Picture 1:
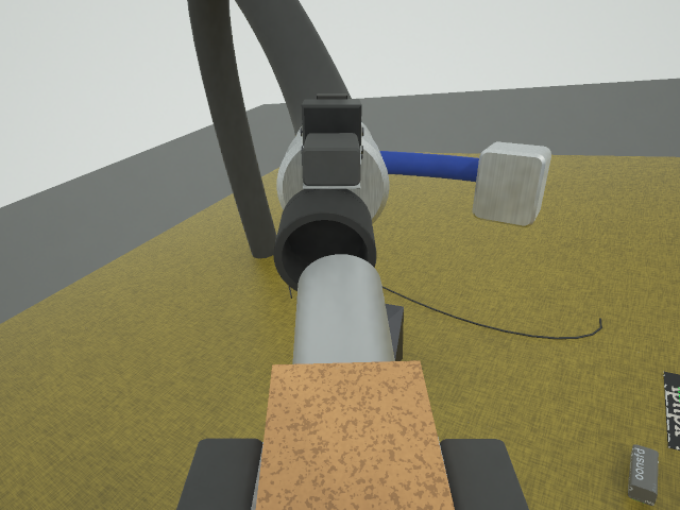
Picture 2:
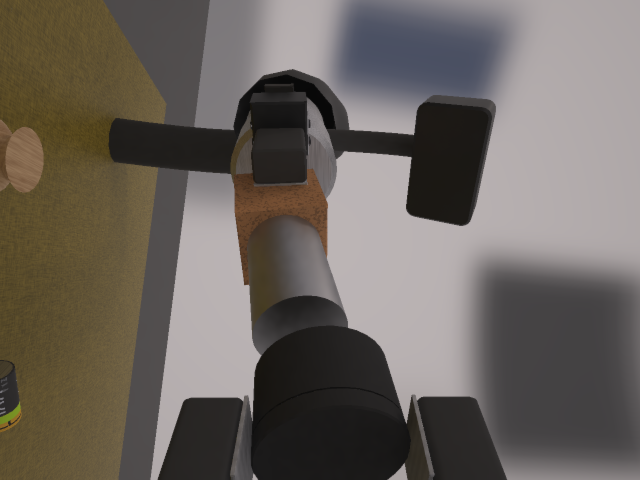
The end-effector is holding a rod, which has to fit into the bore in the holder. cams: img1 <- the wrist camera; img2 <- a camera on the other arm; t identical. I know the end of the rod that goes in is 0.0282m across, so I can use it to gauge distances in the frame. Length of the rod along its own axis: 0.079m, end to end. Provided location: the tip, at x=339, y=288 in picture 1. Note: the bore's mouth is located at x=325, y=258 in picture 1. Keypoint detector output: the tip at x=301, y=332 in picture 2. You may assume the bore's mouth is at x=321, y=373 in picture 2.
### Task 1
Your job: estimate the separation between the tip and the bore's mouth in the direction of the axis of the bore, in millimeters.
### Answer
11.2
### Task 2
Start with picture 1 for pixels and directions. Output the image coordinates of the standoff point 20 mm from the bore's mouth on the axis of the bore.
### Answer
x=323, y=292
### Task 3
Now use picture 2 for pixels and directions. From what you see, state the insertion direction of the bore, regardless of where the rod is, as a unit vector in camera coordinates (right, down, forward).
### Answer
[0.10, 0.52, -0.85]
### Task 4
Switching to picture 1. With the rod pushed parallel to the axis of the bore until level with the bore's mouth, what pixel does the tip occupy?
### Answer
x=339, y=269
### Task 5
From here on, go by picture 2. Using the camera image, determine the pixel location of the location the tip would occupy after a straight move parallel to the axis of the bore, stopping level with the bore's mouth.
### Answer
x=303, y=362
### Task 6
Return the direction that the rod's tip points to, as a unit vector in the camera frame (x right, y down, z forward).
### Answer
[0.18, 0.54, -0.82]
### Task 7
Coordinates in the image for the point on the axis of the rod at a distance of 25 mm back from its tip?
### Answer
x=290, y=279
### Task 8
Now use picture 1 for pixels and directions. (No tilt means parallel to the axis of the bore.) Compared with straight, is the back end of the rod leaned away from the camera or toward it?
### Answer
Away from the camera
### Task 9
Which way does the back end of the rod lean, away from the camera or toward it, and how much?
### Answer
Away from the camera, 4.4 degrees.
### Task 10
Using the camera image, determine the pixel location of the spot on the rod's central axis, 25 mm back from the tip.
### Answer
x=342, y=344
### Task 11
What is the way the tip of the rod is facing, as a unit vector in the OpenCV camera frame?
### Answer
[-0.03, -0.59, 0.81]
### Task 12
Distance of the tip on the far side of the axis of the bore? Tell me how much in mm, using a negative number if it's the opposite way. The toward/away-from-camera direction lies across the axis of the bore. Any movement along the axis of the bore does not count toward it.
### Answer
+4.6
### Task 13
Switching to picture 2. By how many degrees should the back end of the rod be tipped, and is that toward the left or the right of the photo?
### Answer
4.4°, toward the right.
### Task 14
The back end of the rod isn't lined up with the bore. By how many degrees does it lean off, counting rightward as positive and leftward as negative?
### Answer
-4.4°
